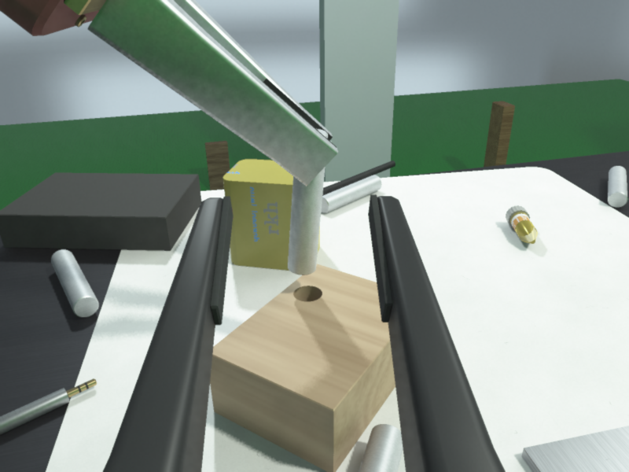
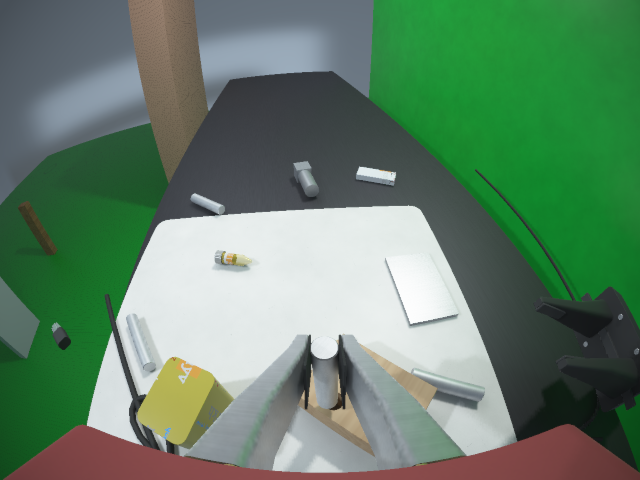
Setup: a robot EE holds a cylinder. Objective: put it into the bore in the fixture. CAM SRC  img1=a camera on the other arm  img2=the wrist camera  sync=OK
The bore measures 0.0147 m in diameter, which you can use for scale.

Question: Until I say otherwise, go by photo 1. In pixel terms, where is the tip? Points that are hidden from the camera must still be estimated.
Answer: (301, 268)

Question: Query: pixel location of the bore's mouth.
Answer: (307, 293)

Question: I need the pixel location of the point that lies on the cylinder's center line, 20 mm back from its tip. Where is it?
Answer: (304, 232)

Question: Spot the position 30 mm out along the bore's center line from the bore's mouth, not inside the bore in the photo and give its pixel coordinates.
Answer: (306, 241)

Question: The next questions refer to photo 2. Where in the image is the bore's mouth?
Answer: (333, 400)

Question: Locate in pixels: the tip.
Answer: (327, 399)

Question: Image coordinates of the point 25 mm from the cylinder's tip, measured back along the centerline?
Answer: (326, 385)

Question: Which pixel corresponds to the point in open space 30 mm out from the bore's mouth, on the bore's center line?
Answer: (335, 388)

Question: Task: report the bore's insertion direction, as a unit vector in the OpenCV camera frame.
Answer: [0.00, 0.73, 0.69]

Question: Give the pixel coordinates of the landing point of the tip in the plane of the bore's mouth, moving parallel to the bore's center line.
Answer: (327, 404)

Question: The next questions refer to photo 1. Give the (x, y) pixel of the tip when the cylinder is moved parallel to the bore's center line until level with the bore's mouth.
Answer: (302, 288)

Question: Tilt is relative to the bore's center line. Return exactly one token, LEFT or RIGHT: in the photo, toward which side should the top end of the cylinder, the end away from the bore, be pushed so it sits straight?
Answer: LEFT

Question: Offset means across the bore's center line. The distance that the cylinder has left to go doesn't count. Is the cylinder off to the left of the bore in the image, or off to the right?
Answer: It's off to the left.

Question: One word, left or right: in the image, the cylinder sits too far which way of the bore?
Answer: left

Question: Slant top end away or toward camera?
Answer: toward

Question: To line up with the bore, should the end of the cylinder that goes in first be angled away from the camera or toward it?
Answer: away

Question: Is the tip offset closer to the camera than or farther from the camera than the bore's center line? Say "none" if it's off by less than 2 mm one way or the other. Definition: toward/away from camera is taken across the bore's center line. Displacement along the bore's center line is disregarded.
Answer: Farther

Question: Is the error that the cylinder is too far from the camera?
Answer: Yes

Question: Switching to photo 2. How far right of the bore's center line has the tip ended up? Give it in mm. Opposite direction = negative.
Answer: -4.6
